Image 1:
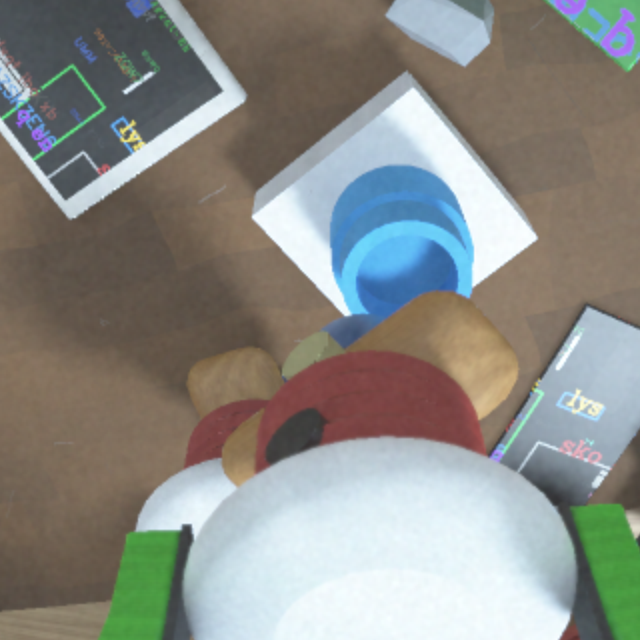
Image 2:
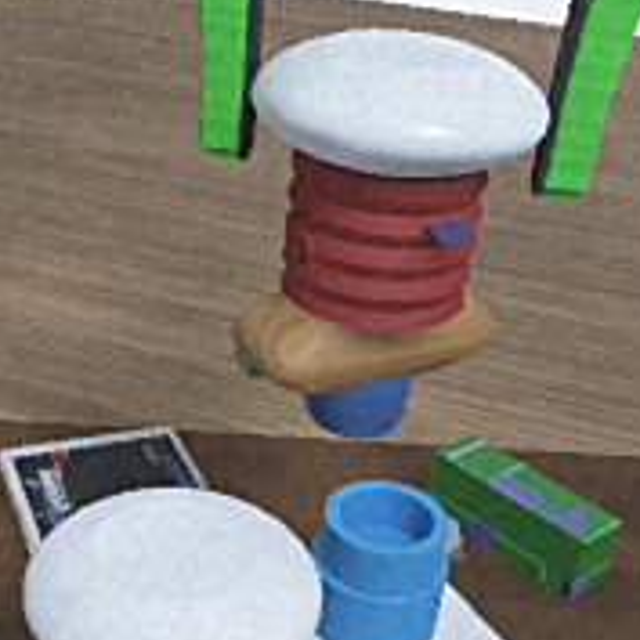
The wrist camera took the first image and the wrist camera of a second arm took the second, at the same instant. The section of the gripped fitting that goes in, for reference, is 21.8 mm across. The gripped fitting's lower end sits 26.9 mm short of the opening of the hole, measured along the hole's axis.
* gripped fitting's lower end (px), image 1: (362, 357)
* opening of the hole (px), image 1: (407, 282)
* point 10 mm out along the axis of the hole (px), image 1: (411, 303)
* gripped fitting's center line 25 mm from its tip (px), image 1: (368, 432)
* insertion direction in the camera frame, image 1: [-0.01, -0.36, 0.93]
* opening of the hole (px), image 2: (386, 516)
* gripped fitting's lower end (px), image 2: (353, 414)
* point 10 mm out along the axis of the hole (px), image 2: (393, 480)
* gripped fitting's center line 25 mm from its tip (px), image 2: (368, 308)
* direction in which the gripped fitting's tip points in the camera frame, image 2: [-0.07, 0.82, 0.56]
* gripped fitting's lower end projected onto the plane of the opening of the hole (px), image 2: (338, 515)
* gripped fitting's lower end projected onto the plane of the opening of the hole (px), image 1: (356, 294)
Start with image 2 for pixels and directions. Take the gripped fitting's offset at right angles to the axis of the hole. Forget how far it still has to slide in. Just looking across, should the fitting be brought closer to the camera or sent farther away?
farther away
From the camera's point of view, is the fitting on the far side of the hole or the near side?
The near side
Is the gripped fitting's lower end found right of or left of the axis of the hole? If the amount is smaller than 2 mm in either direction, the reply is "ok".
left
